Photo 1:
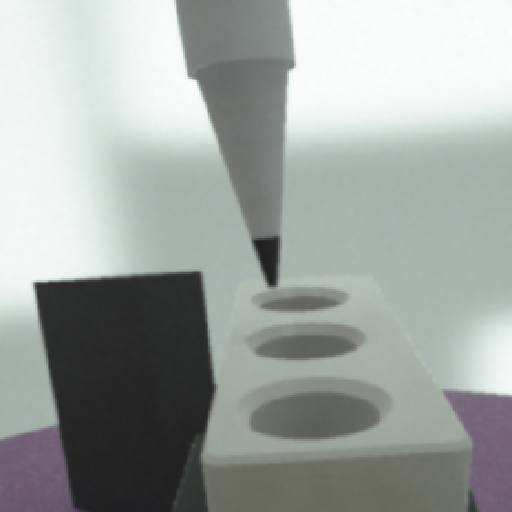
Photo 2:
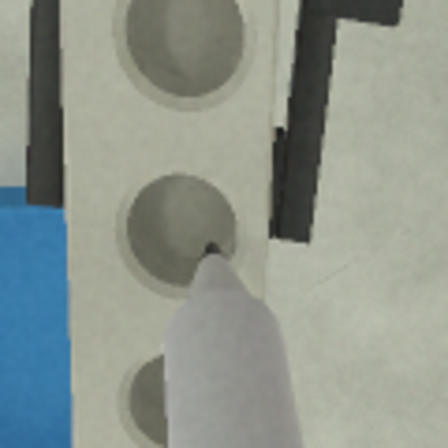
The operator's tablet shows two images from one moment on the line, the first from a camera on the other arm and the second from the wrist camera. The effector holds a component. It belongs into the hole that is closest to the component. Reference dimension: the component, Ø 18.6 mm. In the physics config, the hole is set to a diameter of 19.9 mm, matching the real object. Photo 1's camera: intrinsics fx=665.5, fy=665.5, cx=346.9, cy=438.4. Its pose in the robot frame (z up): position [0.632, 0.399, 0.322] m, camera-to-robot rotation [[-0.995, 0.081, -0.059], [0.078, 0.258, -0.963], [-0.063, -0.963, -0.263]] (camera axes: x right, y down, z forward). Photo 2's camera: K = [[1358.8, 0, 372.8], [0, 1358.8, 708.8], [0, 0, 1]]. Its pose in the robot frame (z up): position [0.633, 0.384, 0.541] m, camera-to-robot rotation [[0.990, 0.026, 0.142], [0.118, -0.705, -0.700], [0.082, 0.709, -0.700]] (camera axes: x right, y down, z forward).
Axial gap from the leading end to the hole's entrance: 11 mm
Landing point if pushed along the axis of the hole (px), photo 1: [276, 342]
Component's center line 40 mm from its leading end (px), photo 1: [238, 42]

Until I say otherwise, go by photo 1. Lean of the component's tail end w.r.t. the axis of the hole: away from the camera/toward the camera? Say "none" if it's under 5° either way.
Away

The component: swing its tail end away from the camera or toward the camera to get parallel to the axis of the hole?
Toward
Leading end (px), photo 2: [212, 246]
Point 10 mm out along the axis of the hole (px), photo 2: [180, 250]
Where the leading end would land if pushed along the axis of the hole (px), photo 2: [213, 229]
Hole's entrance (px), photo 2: [182, 234]

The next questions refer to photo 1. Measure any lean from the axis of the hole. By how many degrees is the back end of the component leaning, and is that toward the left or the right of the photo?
4°, toward the left.

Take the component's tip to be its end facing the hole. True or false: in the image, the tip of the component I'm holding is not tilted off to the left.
True
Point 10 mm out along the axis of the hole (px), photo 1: [302, 288]
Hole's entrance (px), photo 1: [305, 339]
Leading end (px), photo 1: [272, 287]
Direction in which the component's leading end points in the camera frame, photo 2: [-0.14, -0.67, 0.73]

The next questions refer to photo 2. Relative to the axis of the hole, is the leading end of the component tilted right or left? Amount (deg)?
Left, 5°

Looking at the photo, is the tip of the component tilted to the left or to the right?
To the left.
